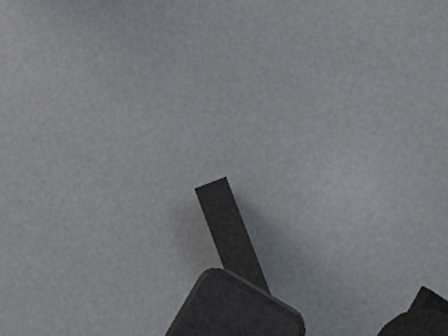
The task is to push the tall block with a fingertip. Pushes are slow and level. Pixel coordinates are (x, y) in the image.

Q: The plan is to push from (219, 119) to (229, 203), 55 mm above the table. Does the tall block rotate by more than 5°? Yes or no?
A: No
